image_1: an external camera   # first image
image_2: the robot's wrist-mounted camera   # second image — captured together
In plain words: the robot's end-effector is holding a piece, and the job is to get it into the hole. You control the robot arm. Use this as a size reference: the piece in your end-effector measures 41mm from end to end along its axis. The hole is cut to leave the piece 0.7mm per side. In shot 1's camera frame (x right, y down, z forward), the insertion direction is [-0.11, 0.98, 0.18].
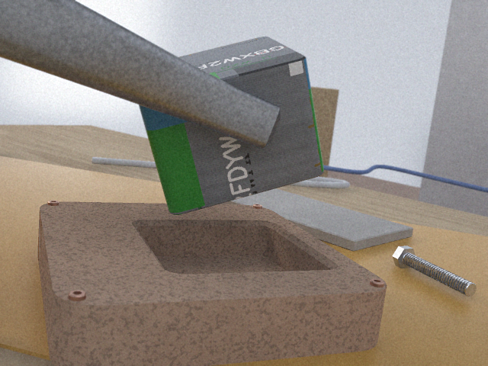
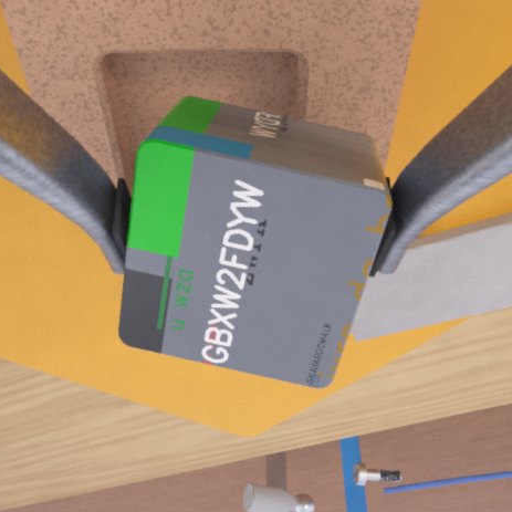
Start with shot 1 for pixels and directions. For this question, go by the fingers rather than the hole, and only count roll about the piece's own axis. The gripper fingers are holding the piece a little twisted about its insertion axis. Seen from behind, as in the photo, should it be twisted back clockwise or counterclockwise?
Counterclockwise
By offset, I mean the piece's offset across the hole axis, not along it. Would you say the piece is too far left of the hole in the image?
Yes
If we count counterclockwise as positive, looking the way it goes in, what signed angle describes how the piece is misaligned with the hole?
-10.1°
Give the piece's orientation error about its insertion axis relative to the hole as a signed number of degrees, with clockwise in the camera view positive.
10.1°
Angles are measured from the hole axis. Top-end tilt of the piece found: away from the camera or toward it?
The top end is tilted 13.7° toward the camera.
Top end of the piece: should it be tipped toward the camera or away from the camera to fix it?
away
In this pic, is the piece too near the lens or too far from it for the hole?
Too far
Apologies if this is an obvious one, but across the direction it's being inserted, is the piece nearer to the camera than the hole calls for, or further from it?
further
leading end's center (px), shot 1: (234, 168)
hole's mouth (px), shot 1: (228, 242)
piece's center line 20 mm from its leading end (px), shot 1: (223, 119)
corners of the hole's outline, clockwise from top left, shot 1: (135, 220), (268, 221), (337, 267), (171, 272)
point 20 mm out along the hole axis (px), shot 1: (234, 188)
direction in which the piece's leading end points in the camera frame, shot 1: [0.20, 0.90, 0.40]
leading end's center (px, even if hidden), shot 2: (259, 207)
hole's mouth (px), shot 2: (206, 139)
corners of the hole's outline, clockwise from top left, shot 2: (96, 56), (303, 55), (292, 205), (129, 205)
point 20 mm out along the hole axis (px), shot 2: (202, 182)
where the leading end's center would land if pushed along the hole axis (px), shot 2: (258, 154)
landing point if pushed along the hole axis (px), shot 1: (228, 229)
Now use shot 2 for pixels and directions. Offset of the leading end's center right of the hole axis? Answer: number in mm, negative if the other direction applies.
17
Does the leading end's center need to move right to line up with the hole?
no
